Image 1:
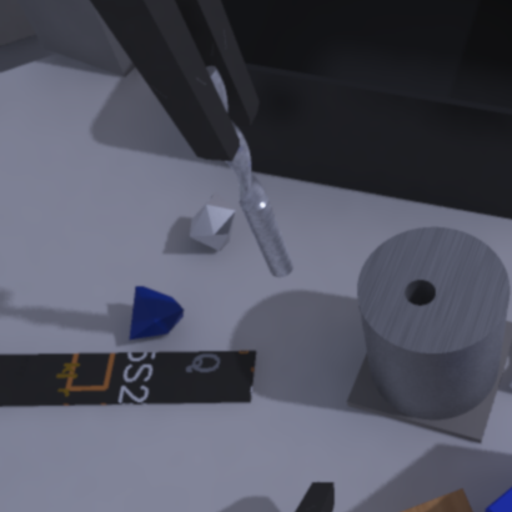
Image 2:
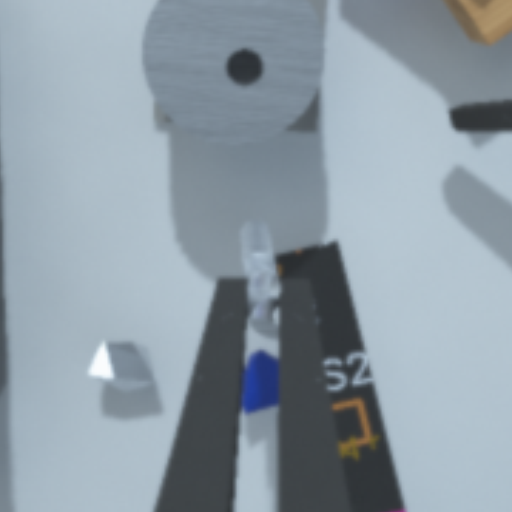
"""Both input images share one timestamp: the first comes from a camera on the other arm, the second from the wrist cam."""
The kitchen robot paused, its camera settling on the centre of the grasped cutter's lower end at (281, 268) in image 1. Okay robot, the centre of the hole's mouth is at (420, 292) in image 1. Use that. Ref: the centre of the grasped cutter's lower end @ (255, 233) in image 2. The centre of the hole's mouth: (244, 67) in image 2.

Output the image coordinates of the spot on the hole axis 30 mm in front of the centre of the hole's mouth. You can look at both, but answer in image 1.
(417, 220)

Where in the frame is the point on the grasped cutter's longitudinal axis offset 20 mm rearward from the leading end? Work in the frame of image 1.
(263, 223)

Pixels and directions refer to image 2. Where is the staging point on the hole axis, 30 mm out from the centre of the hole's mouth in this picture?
(239, 77)

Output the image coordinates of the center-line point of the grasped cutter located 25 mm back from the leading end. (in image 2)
(258, 262)

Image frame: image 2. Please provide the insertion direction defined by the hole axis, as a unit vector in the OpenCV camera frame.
[0.00, -0.14, 0.99]

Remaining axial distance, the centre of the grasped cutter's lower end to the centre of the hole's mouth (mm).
2.0 mm

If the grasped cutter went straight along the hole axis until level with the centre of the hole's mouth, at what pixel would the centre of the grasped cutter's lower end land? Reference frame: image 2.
(255, 231)

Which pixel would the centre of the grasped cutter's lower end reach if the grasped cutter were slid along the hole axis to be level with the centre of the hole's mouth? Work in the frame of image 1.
(283, 272)

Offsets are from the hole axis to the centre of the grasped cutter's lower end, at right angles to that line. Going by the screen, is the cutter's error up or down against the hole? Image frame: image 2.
The error is down on the screen.

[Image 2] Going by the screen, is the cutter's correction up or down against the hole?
The correction is up on the screen.

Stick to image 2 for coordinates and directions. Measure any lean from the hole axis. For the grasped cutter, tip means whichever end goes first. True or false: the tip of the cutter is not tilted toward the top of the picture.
False

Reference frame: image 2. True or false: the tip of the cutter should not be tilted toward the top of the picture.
True

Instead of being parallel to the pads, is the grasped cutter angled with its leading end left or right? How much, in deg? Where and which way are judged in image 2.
3° left
